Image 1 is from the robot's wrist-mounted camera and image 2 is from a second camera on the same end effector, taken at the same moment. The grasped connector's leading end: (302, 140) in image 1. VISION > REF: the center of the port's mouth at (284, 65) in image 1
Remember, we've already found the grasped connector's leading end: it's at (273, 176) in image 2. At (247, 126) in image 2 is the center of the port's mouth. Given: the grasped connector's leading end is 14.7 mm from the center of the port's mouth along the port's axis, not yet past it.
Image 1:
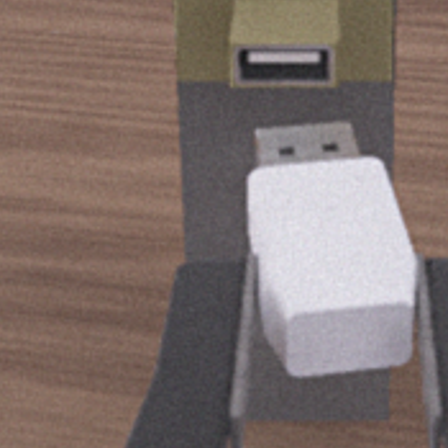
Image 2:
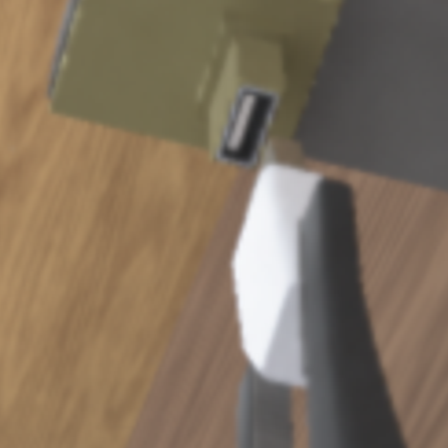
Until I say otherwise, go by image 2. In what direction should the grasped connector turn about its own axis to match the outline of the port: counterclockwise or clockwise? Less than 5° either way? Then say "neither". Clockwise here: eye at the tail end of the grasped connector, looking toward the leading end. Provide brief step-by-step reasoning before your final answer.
Across its leading end, its midline runs from (257, 173) to (288, 180)
Matched to the port, that would run from (257, 173) to (288, 180)
So it's rolled about 0°
=> neither
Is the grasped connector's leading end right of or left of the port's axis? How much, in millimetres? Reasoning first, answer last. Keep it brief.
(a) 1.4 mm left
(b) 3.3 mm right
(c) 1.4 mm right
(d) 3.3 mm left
Leading end at (273, 176), port at (247, 126)
Gap along the axis ≈ 14.7 mm
Pushed straight in, it lands at (268, 114)
Its miss has a component of 22.1 px right
Scale that way ≈ 6.7 px/mm
Offset = 22.1 / 6.7 = 3.3 mm
=> b
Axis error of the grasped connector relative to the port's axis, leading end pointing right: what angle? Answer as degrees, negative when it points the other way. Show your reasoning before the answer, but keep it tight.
Leading end at (273, 176)
20 mm back along its center line: (290, 257)
If it were straight, that would be at (281, 278)
The difference has a component of 9.8 px right
At about 8.06 px/mm, that's 9.8 / 8.06 = 1.2 mm
Its tail end leans asin(1.2 / 20) = 3° that way, so its leading end points left
=> -3
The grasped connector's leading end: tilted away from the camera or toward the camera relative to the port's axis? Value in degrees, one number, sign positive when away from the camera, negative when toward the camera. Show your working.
If it were straight, the grasped connector would be seen about 37° from end-on
It's seen about 29° from end-on
Its tail end leans 37 - 29 = 8° toward the camera, so its leading end points away from the camera
=> +8
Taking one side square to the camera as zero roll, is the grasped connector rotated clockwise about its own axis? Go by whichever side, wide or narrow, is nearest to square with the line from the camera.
yes
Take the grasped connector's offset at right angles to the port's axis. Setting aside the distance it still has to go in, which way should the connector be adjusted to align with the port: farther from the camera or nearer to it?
Farther
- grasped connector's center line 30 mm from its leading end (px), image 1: (340, 300)
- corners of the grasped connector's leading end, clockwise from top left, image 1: (254, 128), (349, 120), (349, 151), (255, 159)
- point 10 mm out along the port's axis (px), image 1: (280, 103)
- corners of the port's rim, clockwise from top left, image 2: (243, 88), (275, 96), (251, 164), (219, 156)
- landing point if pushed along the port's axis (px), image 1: (305, 81)
